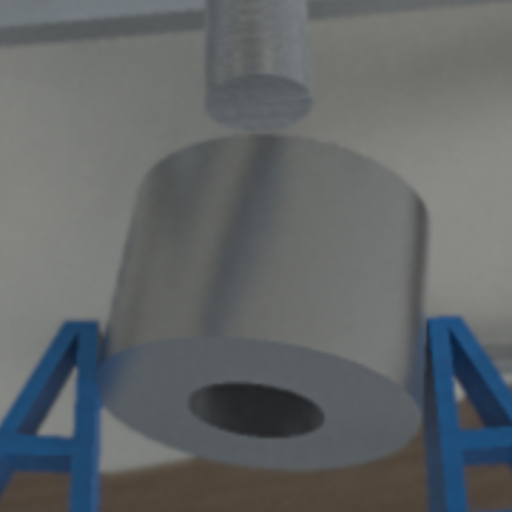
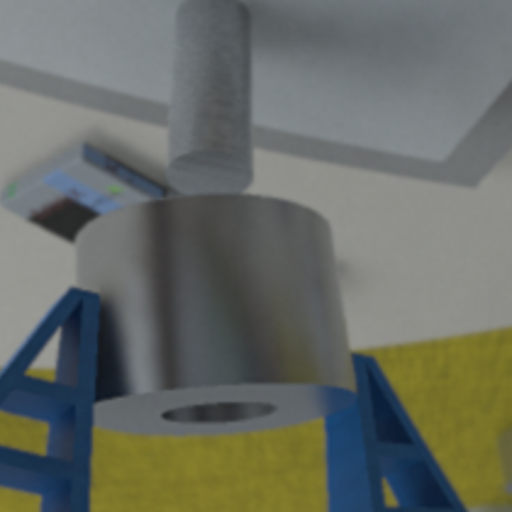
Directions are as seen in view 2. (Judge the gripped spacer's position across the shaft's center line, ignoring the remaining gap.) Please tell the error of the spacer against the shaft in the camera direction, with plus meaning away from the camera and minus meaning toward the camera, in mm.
-3.6 mm

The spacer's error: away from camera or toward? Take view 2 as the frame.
Toward the camera.

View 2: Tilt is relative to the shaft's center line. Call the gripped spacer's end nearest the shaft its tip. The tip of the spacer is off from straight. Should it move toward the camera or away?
away

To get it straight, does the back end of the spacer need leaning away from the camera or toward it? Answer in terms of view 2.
Toward the camera

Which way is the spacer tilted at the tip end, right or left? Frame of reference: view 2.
Left
